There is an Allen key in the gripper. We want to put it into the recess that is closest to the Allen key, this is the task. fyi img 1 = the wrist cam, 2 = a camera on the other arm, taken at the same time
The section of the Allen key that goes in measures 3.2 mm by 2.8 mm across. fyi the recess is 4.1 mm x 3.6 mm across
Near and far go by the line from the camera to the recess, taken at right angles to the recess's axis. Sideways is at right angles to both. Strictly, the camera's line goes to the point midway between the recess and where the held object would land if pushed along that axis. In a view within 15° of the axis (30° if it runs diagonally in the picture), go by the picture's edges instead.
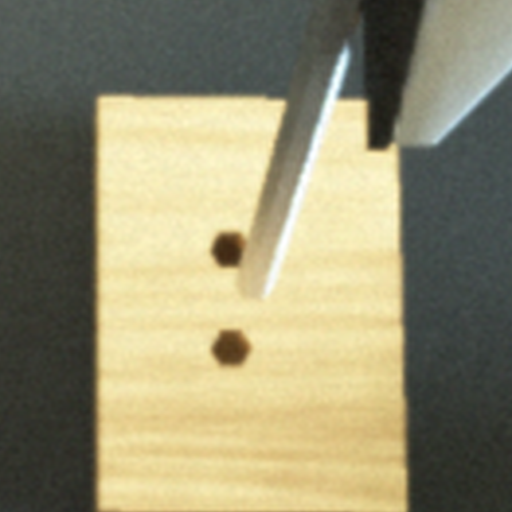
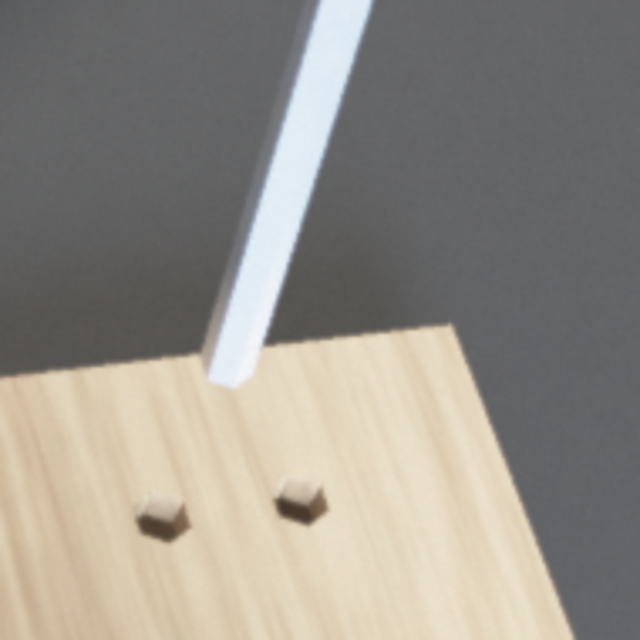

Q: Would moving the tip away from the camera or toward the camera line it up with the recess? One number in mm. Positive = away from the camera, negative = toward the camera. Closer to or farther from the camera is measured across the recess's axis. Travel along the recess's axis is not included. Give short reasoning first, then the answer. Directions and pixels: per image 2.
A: Image 2: tip at (225, 367), recess at (161, 517)
Image 1: tip at (253, 285), recess at (230, 347)
Let g be the gap along the axis, d the offset away from image 2's camera, and s the offset to the right in image 2
s ≈ -0.2 mm
In image 2 it looks 9.9 mm out along the axis: 0.54 g + 0.84 d = 9.9
In image 1 it looks 0.2 mm across the axis (right is positive): -0.95 d + 0.32 s = 0.2
Solving: g = 18.8 mm, d = -0.3 mm
Final answer: +0.3

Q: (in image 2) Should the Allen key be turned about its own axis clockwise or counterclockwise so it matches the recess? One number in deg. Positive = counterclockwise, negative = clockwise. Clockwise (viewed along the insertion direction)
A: 0

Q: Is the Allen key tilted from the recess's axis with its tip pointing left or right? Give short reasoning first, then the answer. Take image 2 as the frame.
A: Tip at (225, 367)
30 mm back along its center line: (319, 61)
If it were straight, that would be at (359, 69)
The difference has a component of 39.9 px left
At about 19.26 px/mm, that's 39.9 / 19.26 = 2.1 mm
Its upper end leans asin(2.1 / 30) = 4° that way, so its tip points right
Final answer: right
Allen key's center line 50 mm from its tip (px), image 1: (310, 95)
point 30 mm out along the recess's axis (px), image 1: (266, 237)
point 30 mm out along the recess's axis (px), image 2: (276, 263)
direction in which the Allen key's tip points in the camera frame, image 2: [0.03, 0.57, 0.82]
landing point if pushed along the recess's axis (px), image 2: (157, 519)
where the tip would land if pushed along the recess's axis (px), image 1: (231, 351)

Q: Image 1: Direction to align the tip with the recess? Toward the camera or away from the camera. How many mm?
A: away, 0.3 mm
